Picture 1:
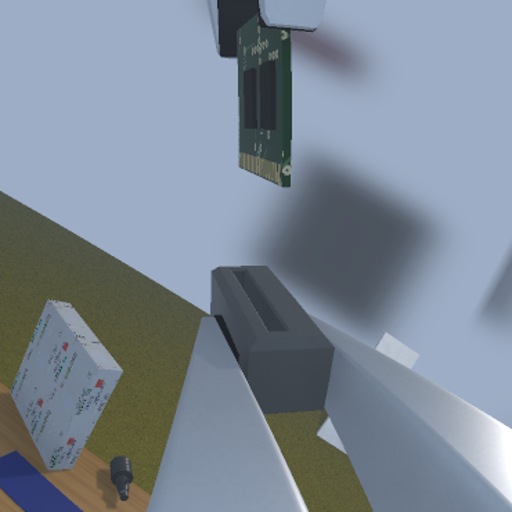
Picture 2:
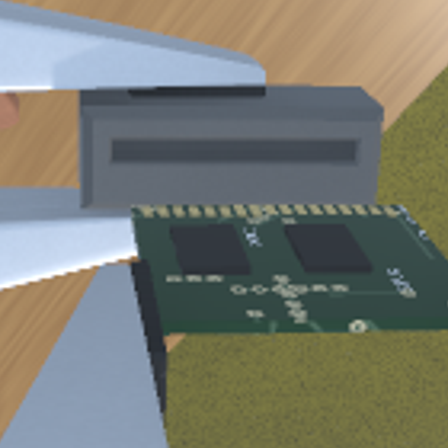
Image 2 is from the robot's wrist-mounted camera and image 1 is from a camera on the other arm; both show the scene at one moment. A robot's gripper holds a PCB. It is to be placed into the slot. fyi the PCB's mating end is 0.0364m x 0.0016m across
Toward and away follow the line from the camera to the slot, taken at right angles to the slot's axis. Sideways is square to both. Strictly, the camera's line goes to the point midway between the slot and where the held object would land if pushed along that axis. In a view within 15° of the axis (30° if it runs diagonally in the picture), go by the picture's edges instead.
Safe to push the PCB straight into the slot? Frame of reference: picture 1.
Yes. It's lined up and straight, so slide it straight in.
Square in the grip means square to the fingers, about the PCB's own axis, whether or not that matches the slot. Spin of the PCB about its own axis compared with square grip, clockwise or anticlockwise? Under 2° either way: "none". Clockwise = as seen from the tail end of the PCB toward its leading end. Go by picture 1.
none
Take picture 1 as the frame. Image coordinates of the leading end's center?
(260, 175)
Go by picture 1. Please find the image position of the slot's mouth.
(255, 294)
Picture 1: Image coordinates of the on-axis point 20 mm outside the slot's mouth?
(259, 207)
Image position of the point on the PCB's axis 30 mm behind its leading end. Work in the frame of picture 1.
(259, 36)
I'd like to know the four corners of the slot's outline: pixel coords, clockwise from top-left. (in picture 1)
(232, 269), (245, 268), (287, 329), (269, 330)
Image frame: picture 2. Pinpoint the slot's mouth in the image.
(236, 150)
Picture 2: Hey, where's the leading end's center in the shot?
(268, 210)
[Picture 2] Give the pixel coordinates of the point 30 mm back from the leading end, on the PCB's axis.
(319, 307)
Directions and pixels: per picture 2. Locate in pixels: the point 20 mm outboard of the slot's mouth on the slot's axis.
(259, 193)
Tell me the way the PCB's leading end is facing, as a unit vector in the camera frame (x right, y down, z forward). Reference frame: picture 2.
[-0.01, -0.41, 0.91]
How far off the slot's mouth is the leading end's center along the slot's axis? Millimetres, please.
26.9 mm
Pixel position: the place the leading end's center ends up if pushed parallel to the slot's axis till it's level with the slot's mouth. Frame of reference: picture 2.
(236, 150)
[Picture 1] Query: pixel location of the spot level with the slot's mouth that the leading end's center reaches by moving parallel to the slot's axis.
(255, 294)
